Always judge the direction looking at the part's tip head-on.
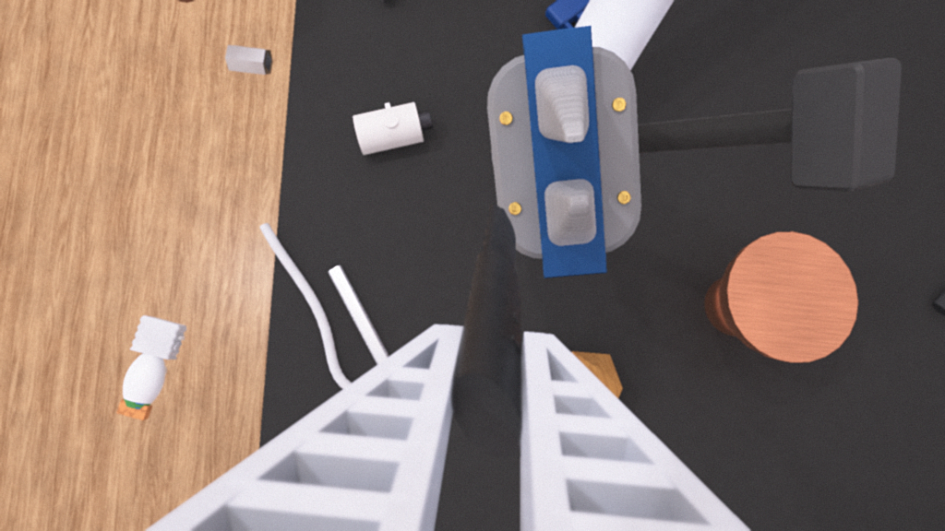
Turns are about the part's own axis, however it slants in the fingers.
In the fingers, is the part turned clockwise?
yes

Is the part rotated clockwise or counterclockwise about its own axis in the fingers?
clockwise
